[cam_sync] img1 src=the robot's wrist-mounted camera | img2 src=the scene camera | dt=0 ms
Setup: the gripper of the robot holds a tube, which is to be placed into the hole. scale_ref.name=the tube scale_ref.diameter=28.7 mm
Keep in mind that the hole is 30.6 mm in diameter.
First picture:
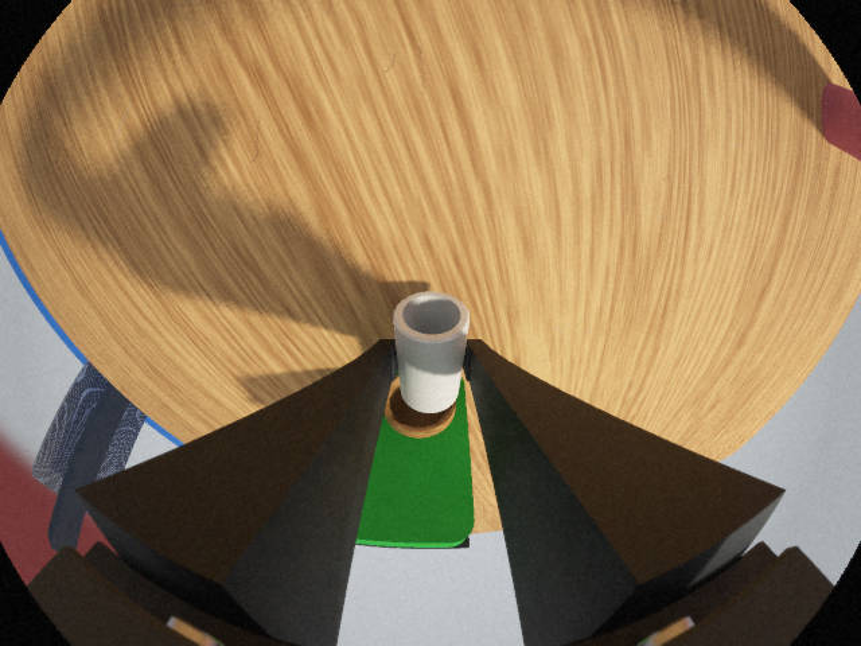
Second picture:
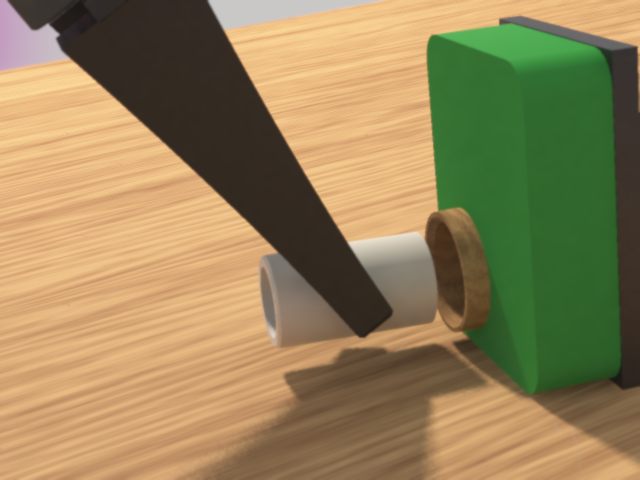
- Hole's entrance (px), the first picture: [419, 398]
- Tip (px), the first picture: [429, 387]
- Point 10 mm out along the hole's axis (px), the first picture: [418, 386]
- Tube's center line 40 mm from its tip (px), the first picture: [431, 330]
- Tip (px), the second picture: [422, 277]
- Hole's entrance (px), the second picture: [444, 272]
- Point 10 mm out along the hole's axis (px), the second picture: [413, 277]
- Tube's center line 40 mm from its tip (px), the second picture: [297, 297]
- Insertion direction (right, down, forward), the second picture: [0.96, -0.17, 0.21]
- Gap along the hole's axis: 6 mm
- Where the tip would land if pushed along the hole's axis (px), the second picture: [439, 274]
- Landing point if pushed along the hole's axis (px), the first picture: [429, 394]

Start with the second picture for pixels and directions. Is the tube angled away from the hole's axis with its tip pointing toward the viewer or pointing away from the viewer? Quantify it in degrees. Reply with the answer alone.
0°

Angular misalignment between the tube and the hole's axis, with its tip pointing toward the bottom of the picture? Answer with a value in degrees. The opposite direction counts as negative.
1

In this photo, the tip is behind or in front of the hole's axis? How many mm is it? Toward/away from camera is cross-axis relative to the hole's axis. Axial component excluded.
Behind, 6 mm

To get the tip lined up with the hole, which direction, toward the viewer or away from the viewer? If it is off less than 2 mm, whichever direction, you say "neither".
Toward

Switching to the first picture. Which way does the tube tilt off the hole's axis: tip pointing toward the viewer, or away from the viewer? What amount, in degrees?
Away, 1°

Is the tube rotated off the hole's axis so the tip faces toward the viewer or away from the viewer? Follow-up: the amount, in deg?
Away, 1°
